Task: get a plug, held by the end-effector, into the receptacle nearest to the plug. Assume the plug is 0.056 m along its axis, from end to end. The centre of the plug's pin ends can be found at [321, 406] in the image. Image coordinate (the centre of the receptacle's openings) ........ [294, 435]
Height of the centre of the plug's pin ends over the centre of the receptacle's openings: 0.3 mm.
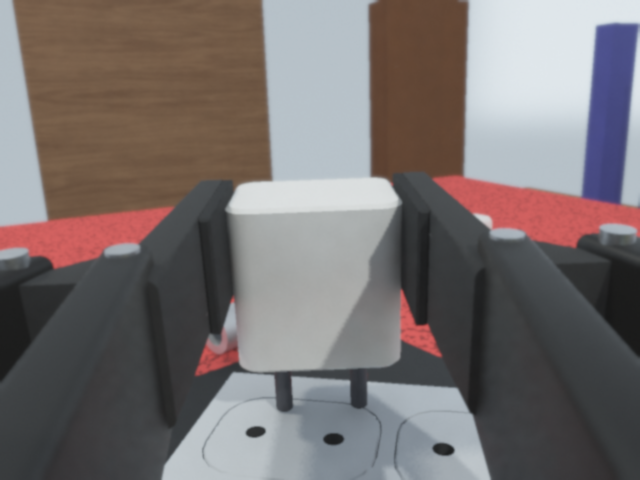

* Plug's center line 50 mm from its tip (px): [314, 219]
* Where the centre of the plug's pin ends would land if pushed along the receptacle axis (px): [322, 407]
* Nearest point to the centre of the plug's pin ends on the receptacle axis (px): [294, 434]
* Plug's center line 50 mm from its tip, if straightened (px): [314, 215]
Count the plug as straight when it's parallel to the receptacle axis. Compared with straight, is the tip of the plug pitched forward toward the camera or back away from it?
The tip is pitched back away from the camera.
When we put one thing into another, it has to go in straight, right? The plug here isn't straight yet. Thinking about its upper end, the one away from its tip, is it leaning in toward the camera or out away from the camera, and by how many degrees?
In toward the camera, 4 degrees.
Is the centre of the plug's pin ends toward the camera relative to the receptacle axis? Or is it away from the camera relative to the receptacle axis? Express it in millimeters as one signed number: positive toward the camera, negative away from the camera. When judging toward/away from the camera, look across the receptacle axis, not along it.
-11.5
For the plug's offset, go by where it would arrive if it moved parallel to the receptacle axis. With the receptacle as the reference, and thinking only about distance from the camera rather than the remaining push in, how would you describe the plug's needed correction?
Closer to the camera
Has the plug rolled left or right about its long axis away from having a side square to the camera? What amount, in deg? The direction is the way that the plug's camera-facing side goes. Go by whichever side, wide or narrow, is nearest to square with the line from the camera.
0°
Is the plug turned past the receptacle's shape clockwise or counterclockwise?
counterclockwise
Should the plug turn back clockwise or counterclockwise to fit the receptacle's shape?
clockwise
